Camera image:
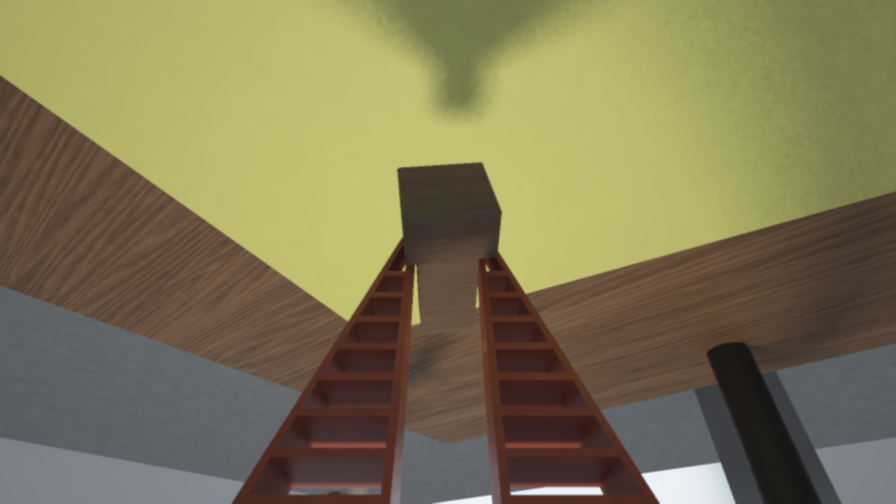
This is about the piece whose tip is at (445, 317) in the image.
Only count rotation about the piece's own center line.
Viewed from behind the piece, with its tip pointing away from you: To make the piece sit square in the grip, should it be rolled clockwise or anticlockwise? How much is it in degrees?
Clockwise, 8 degrees

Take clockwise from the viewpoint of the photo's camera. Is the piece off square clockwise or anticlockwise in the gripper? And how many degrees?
Anticlockwise, 8 degrees
